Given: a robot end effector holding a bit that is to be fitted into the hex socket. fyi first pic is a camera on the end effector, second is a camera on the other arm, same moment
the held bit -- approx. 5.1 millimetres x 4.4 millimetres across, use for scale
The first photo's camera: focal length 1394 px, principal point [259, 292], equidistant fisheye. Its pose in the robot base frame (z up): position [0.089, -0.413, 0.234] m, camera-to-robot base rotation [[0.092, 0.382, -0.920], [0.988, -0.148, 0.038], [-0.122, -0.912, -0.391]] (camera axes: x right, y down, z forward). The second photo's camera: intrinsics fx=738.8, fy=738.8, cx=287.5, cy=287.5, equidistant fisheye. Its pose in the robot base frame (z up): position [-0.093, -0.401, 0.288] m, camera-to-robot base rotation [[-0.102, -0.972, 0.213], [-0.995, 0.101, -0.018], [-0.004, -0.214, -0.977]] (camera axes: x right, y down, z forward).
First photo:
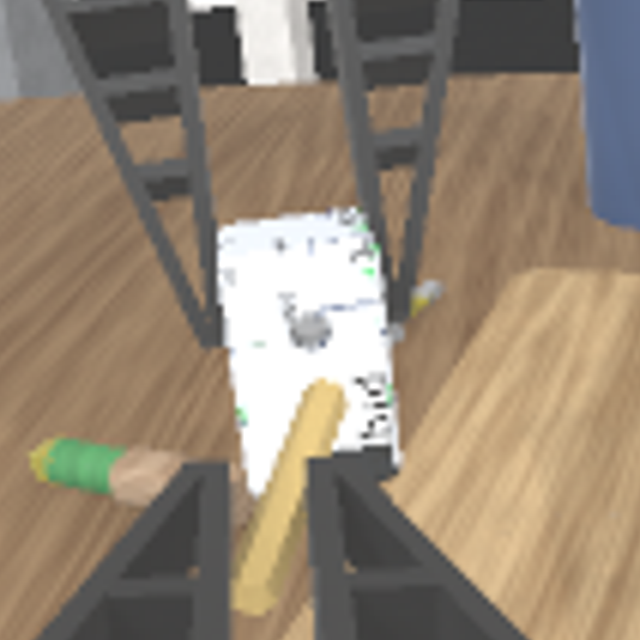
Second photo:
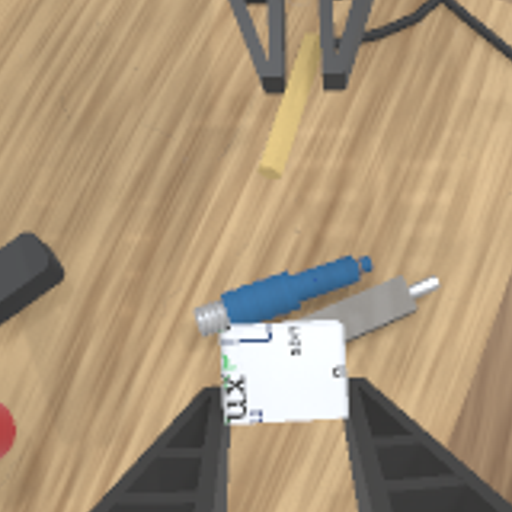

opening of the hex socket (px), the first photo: [311, 332]
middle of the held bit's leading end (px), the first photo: [327, 394]
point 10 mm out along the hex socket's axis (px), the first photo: [316, 360]
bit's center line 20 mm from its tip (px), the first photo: [281, 513]
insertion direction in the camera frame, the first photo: [-0.04, -0.31, 0.95]
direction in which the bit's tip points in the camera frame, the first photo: [0.26, -0.51, 0.82]
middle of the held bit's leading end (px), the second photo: [269, 173]
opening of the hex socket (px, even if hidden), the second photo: [278, 327]
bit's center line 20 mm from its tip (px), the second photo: [298, 86]
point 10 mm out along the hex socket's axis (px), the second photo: [275, 271]
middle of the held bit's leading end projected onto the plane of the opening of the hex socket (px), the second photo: [277, 326]
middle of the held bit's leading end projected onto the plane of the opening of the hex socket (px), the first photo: [309, 312]
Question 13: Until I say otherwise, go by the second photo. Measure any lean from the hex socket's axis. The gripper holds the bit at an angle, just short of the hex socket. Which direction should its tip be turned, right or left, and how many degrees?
Right, 19 degrees
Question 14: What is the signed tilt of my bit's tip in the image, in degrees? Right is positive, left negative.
-19°
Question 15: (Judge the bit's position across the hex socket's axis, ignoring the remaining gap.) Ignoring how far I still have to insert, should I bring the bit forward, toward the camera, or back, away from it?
I should bring it back.
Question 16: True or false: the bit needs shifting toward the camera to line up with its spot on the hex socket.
False
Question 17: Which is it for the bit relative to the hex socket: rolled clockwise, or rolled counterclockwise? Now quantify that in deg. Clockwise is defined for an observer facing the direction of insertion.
Can't tell exactly from this view: probably between 5° clockwise and 32° counterclockwise. A closer look or another angle would help.
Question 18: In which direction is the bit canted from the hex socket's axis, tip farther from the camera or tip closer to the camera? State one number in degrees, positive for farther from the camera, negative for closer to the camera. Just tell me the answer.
-12
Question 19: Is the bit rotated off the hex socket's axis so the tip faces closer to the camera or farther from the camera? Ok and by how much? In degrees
12° closer
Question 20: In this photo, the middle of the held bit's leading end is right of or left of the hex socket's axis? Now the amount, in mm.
0.1 mm left
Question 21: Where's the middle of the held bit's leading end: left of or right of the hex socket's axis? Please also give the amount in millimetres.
0.1 mm left
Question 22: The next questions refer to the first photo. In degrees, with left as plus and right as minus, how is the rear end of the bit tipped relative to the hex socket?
+20°
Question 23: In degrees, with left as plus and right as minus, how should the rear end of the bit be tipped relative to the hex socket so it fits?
-20°
